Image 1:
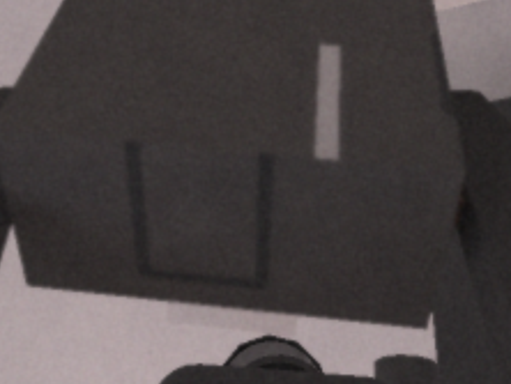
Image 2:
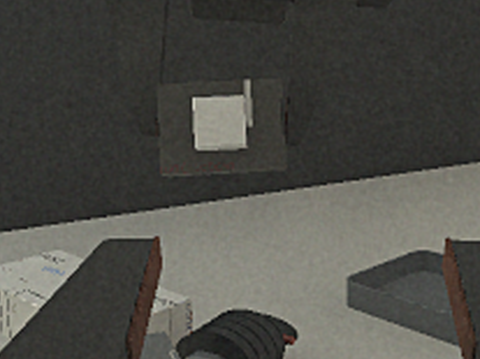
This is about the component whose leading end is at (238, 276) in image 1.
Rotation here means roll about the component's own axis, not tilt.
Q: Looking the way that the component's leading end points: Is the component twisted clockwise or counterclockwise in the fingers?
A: clockwise
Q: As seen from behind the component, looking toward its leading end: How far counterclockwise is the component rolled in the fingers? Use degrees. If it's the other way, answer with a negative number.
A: -6.7
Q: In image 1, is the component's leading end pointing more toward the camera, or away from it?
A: away
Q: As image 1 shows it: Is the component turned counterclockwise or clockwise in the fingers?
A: clockwise
